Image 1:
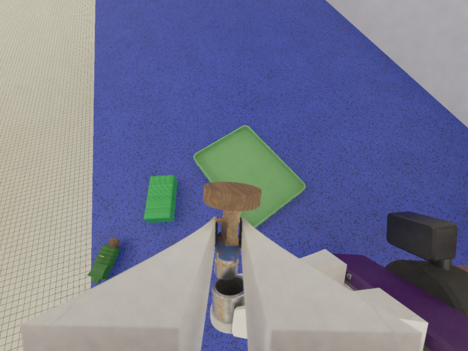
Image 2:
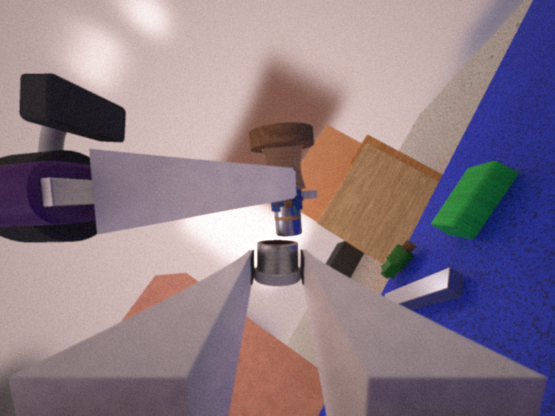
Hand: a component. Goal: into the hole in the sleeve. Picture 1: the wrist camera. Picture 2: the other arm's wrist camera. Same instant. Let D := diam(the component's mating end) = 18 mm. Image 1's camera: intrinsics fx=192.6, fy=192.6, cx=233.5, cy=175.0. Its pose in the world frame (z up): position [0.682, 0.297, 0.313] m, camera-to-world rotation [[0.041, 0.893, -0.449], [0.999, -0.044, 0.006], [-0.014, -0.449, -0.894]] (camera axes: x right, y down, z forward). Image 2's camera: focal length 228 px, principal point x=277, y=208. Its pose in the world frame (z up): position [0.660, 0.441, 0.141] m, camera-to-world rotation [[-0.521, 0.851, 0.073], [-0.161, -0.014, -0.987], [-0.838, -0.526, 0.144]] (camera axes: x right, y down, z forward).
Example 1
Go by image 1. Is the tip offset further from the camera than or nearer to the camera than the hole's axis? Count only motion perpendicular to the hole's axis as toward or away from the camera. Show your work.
Image 1: tip at x=225, y=272, hole at x=230, y=284
Image 2: tip at x=289, y=233, hole at x=277, y=242
Let g be the gap along the axis, d the offset away from image 1's camera, and s the offset to the right in image 1
s ≈ -3.3 mm
In image 1 it looks 8.4 mm out along the axis: 0.82 g + 0.57 d + 0.01 s = 8.4
In image 2 it looks 7.8 mm across the axis (right is positive): 0.99 d - 0.12 s = 7.8
Solving: g = 5.1 mm, d = 7.5 mm
Final answer: Further

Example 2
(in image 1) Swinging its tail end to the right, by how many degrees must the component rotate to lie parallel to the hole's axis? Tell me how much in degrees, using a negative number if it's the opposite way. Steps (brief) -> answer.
Tip at x=225, y=272
50 mm back along its center line: x=230, y=210
If it were straight, that would be at x=223, y=208
The difference has a component of 7.0 px to the right
At about 1.36 px/mm, that's 7.0 / 1.36 = 5.1 mm
Its tail end leans asin(5.1 / 50) = 6° that way, so its tip points to the left
Final answer: -6

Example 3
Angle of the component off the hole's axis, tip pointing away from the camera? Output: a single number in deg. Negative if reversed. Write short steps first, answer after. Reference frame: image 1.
If it were straight, the component would be seen about 58° from end-on
It's seen about 54° from end-on
Its tail end leans 58 - 54 = 4° nearer to the camera, so its tip points further from the camera
Final answer: 4
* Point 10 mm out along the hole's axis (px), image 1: x=230, y=271
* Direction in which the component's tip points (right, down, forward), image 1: [-0.08, 0.98, 0.15]
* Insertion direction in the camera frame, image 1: [0.02, 1.00, 0.09]
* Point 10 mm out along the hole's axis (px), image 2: x=277, y=227
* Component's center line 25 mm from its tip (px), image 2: x=286, y=196
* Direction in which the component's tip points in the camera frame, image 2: [0.09, 0.99, 0.10]
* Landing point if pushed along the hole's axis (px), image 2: x=289, y=241
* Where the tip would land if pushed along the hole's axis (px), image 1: x=225, y=278
